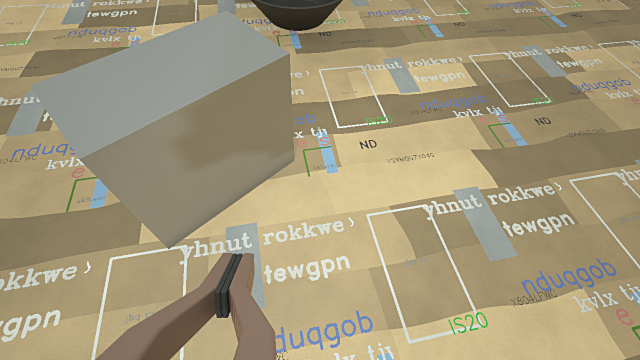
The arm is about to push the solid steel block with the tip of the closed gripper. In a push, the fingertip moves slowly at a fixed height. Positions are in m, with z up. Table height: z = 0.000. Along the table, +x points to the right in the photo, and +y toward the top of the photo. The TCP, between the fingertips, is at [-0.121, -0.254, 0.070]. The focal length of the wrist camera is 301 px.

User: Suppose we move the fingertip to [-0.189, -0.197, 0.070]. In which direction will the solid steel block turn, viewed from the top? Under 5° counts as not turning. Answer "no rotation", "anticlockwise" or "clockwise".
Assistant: clockwise
